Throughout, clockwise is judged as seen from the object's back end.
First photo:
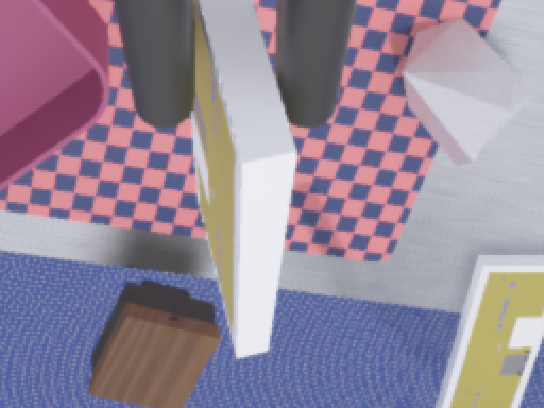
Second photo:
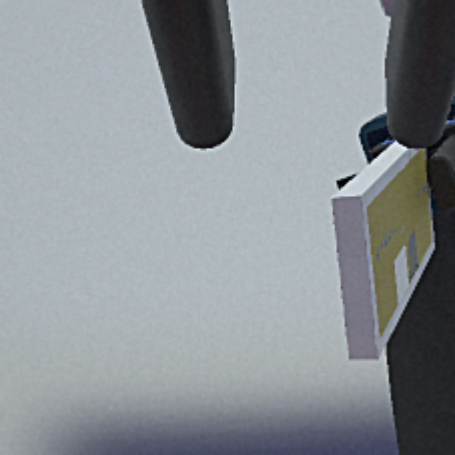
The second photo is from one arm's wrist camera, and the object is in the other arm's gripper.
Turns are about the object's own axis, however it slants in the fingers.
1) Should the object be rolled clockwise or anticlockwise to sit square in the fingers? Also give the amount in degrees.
clockwise, 14 degrees
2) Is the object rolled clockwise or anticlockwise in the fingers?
anticlockwise
